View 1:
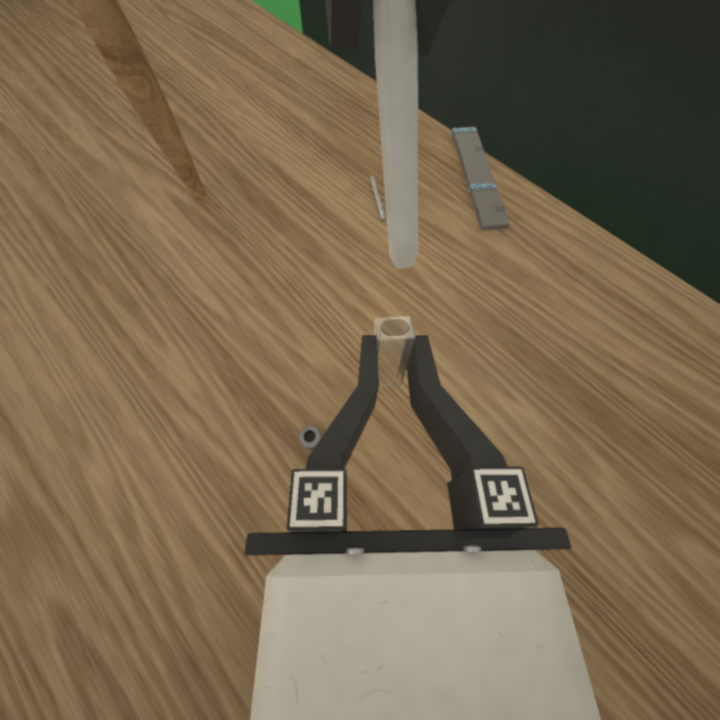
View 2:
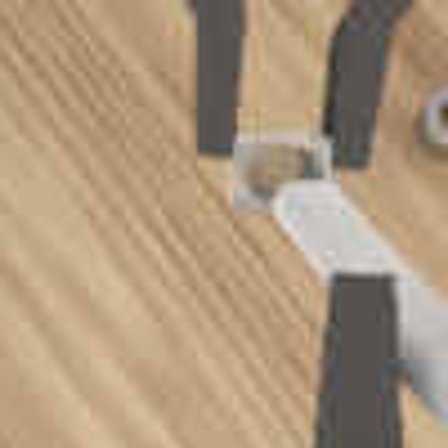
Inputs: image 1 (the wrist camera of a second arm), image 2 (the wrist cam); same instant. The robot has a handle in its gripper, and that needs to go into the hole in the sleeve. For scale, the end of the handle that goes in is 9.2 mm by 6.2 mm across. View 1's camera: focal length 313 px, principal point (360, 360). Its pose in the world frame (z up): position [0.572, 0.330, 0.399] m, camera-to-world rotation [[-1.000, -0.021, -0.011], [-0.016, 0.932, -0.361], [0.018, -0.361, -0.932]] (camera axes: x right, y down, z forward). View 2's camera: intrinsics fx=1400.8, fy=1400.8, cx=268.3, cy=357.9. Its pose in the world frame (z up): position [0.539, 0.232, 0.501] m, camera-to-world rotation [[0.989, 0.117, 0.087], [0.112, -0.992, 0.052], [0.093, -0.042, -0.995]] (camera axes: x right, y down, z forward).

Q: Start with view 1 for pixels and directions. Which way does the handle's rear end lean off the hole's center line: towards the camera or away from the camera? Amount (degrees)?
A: 8° away
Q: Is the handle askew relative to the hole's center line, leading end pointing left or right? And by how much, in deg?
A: 11° right
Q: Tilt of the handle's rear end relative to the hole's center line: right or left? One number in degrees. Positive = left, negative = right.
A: 11
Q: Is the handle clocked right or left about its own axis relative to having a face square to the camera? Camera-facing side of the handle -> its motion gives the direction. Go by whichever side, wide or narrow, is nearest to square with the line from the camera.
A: Right
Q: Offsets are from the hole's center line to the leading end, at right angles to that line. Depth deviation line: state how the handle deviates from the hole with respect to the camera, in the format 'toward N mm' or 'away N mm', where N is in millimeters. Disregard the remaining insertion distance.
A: away 1 mm
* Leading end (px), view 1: (404, 265)
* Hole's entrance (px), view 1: (394, 327)
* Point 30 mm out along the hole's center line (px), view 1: (405, 268)
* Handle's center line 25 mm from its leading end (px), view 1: (401, 182)
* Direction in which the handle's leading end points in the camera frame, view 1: [0.13, 0.70, 0.71]
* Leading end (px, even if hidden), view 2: (301, 196)
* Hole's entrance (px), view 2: (283, 174)
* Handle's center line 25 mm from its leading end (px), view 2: (346, 251)
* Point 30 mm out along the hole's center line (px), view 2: (300, 186)
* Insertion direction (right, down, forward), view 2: [-0.06, -0.18, 0.98]
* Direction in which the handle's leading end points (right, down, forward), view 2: [-0.20, -0.37, 0.91]
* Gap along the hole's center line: 30 mm
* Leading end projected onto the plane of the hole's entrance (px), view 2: (284, 182)
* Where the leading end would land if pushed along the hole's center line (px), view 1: (394, 325)
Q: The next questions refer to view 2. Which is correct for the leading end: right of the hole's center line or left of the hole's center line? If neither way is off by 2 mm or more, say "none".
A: none
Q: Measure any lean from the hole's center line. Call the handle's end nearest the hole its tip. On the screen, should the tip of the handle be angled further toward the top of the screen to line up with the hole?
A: No
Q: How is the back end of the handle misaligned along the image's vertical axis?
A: Tilted down
